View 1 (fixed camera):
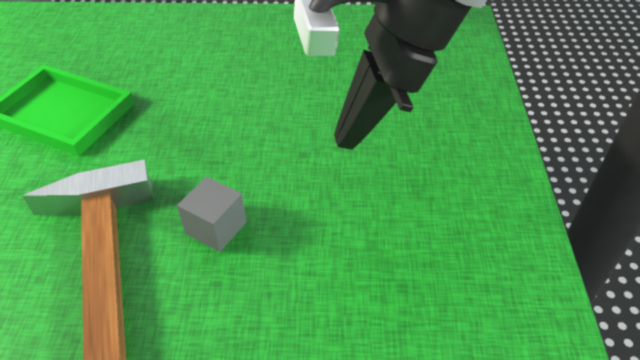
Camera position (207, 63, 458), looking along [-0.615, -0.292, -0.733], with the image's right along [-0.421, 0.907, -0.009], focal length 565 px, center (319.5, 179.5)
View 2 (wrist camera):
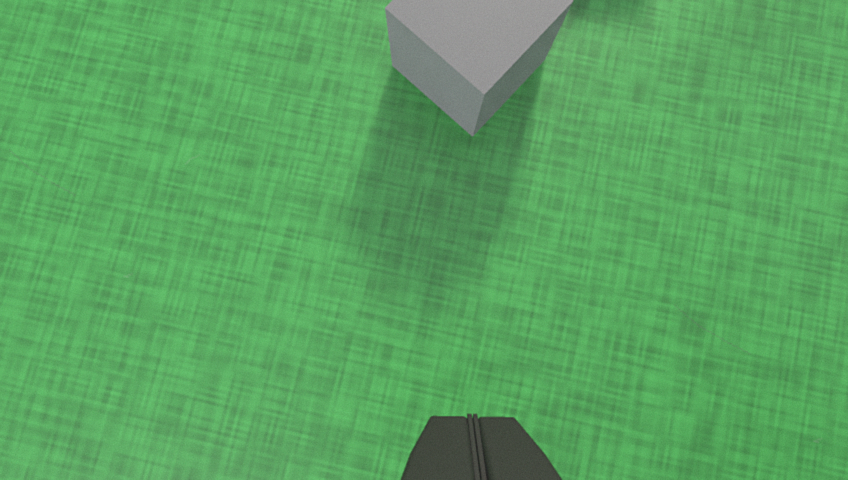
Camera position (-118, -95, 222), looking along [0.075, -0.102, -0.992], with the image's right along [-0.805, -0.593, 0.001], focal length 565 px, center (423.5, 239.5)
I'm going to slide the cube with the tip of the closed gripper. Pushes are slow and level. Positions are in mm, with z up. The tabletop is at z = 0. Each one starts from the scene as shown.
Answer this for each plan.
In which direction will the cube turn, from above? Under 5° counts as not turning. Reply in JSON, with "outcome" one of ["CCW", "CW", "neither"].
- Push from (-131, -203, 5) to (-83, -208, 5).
{"outcome": "CCW"}
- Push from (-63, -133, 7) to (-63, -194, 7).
{"outcome": "CW"}
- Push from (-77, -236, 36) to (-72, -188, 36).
{"outcome": "neither"}
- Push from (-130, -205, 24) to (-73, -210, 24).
{"outcome": "CCW"}
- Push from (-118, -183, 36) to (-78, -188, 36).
{"outcome": "neither"}
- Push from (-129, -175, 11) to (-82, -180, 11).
{"outcome": "CW"}
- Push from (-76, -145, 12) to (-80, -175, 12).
{"outcome": "CCW"}
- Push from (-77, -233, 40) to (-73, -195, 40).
{"outcome": "neither"}
